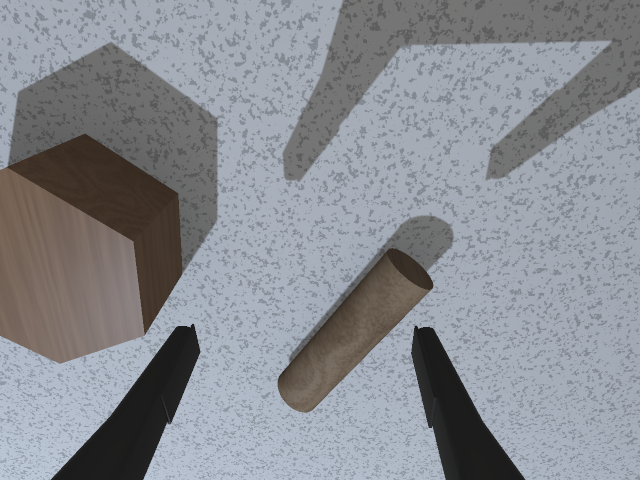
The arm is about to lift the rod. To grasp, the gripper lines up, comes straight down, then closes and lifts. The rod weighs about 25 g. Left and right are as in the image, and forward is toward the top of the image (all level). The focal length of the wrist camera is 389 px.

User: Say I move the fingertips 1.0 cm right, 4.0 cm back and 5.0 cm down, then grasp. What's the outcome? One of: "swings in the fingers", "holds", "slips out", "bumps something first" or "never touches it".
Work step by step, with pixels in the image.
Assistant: Open fingertips: (262, 329) and (406, 330)
Their height above the table: 0.6 cm
Way in: clear.
The fingers overlap it by 1.8 cm from their tips.
Width at the pads: 3.5 cm
Once gripped, the pads press on it about 10° from head-on.
Weight: about 25 g
Center of mass: (348, 335), 0.2 cm horizontally from the middle of where it's gripped
The pads can hold that.
Answer: holds

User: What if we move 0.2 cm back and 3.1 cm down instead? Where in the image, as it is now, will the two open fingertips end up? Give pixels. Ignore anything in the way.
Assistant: (221, 287) and (398, 287)
